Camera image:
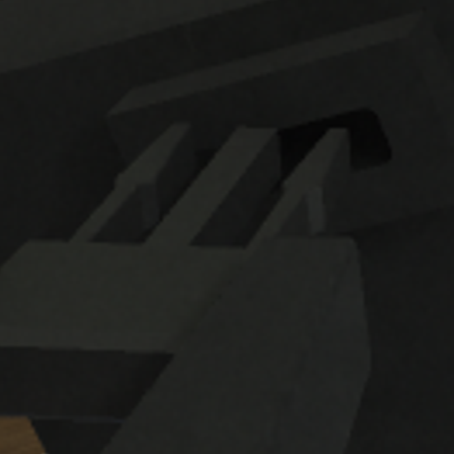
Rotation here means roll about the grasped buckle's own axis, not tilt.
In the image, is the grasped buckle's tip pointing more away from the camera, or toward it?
Away

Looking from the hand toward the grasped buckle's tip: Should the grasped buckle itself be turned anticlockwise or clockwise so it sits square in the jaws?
Anticlockwise
